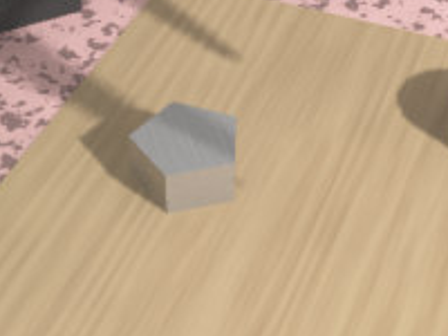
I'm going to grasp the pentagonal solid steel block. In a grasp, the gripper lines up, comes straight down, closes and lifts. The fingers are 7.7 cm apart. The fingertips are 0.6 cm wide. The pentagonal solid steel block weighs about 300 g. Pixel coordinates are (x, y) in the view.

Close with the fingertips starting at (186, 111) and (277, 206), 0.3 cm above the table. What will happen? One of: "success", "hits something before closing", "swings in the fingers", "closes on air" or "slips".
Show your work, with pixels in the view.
Way in: clear.
The fingers overlap it by 2.1 cm from their tips.
They meet a corner or a slope.
That's too steep for friction to hold.
Answer: slips
